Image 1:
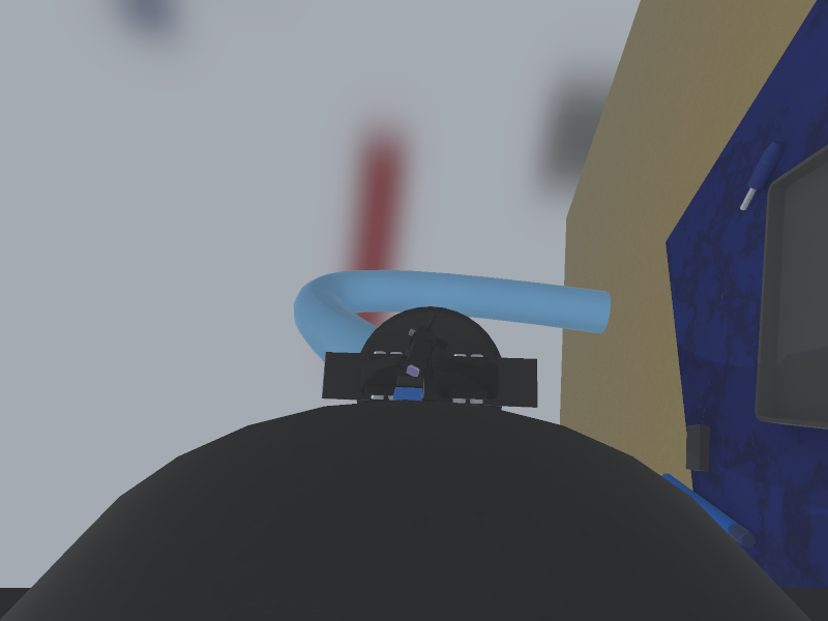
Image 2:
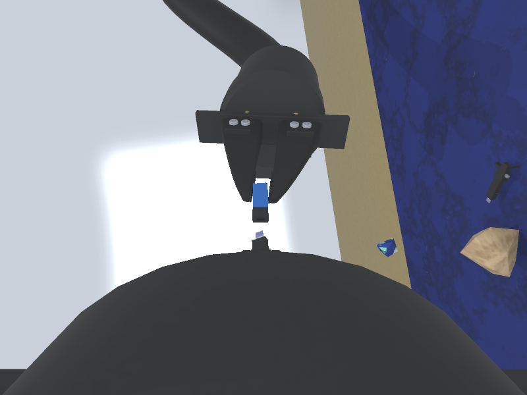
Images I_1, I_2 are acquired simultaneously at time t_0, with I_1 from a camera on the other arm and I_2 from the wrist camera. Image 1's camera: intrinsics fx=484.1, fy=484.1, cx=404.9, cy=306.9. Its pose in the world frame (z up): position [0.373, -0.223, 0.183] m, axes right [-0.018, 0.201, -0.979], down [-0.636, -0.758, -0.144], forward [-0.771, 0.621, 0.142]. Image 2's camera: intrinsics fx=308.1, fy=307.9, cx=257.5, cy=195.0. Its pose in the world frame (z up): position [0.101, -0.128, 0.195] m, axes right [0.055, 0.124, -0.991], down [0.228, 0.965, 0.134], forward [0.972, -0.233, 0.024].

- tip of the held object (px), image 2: (259, 232)
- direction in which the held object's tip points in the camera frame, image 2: [-0.05, -0.70, 0.71]
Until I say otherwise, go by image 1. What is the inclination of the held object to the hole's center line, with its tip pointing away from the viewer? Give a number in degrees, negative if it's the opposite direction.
-1
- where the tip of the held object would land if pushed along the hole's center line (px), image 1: (409, 387)
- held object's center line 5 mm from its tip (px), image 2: (260, 240)
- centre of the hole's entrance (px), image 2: (260, 219)
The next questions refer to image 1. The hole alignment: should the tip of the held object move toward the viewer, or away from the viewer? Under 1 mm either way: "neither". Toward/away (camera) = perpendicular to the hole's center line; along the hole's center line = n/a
toward
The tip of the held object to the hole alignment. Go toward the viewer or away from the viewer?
toward
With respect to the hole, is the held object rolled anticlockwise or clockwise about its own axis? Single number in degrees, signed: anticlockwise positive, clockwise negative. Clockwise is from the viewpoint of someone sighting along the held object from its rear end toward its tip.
25
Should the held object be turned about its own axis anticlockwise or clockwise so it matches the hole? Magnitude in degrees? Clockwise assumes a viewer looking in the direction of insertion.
clockwise, 25°
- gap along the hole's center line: 8.7 mm
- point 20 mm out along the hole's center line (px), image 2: (260, 254)
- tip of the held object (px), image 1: (412, 374)
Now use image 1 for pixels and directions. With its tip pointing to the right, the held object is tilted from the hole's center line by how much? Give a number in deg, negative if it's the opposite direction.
-3
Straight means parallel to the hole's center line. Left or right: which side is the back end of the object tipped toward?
Right
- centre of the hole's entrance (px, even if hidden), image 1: (411, 383)
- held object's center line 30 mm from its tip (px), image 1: (423, 339)
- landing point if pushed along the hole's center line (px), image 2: (259, 217)
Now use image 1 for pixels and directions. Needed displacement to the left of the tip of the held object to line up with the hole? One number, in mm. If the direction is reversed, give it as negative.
-0.3
